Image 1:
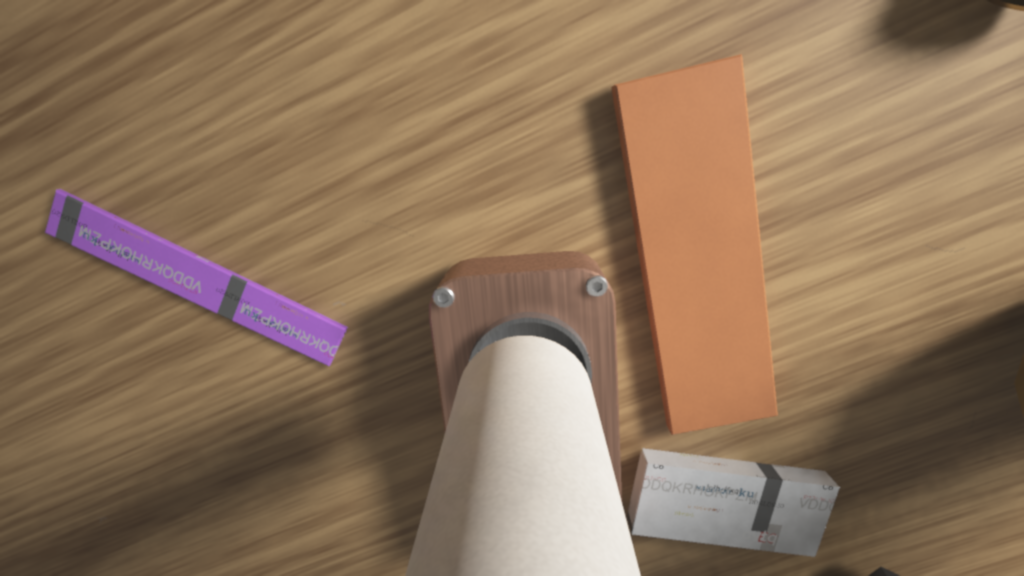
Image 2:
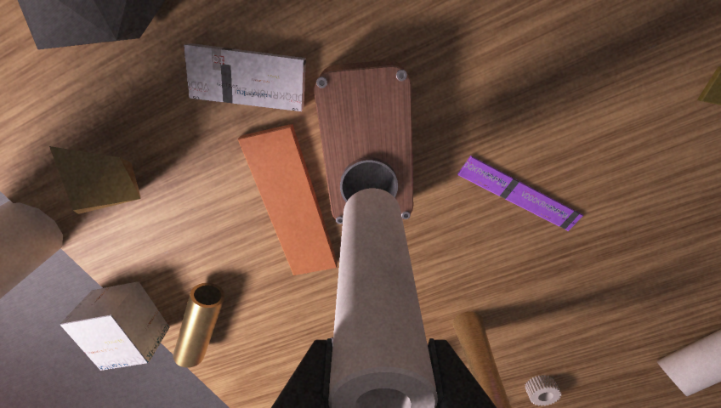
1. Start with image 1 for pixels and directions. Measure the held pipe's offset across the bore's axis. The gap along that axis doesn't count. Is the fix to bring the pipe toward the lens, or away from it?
Away from the lens, 5.6 mm.
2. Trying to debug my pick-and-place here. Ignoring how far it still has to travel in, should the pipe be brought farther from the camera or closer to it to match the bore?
Farther
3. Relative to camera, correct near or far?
Far
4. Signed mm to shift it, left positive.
-1.3 mm
